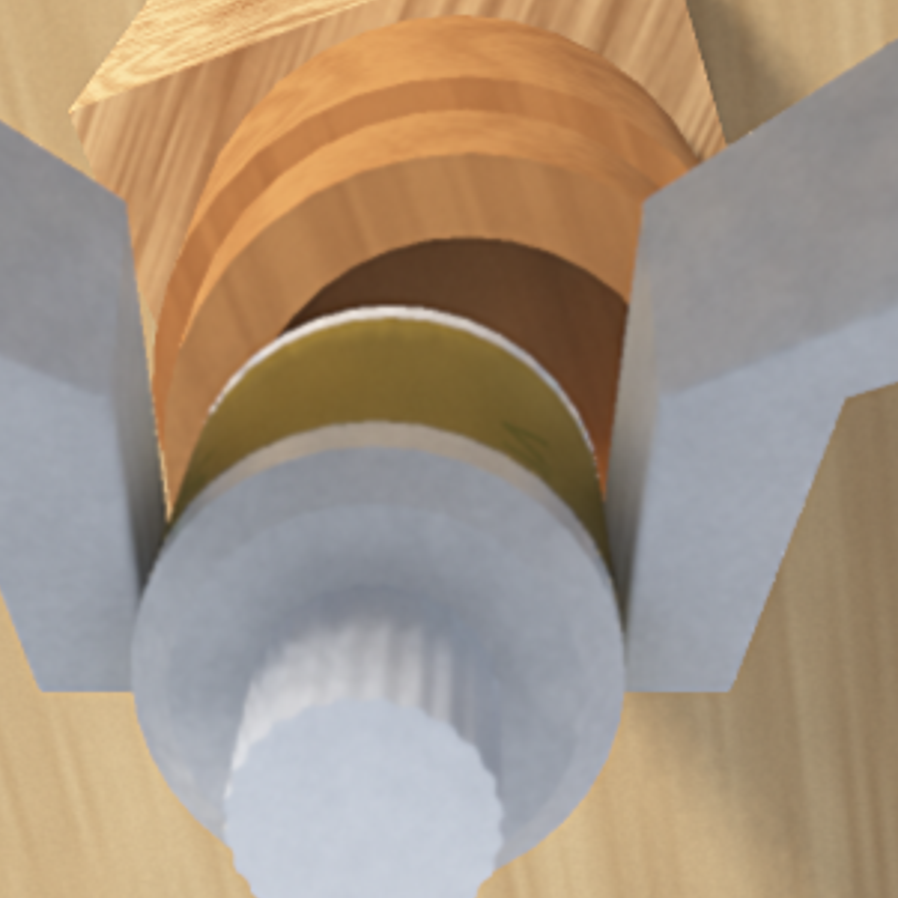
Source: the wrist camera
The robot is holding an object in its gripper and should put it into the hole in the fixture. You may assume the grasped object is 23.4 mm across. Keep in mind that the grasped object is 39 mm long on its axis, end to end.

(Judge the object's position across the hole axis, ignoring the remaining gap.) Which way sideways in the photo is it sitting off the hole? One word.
left
